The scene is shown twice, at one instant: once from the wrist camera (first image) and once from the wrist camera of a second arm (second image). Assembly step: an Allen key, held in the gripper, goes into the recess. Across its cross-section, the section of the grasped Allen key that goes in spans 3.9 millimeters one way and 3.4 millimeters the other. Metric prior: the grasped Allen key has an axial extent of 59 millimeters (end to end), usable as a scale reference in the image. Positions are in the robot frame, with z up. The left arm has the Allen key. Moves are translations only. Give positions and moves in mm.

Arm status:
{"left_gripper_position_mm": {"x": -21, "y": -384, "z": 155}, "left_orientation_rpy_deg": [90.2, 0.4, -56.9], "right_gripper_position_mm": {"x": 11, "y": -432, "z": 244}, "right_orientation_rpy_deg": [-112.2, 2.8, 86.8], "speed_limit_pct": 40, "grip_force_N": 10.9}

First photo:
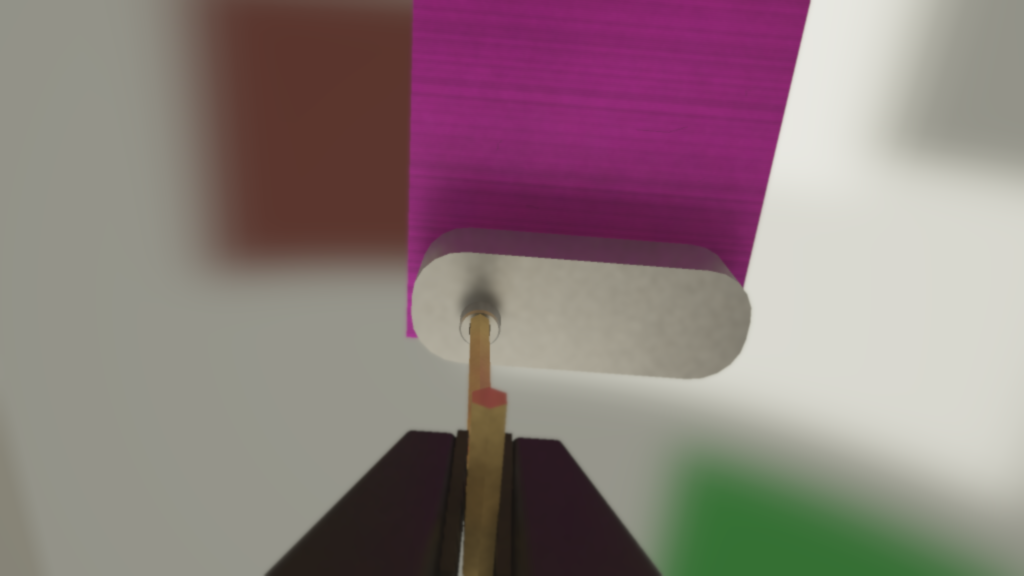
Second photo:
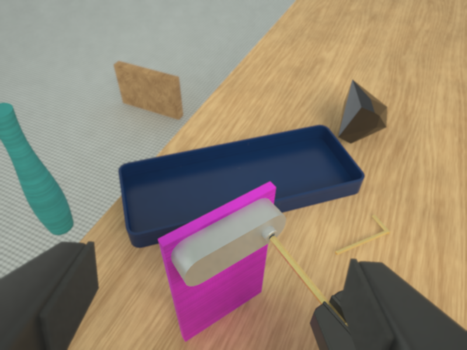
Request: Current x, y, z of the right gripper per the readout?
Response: {"x": 11, "y": -432, "z": 244}
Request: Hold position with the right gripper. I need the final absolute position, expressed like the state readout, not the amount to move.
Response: {"x": 11, "y": -432, "z": 244}
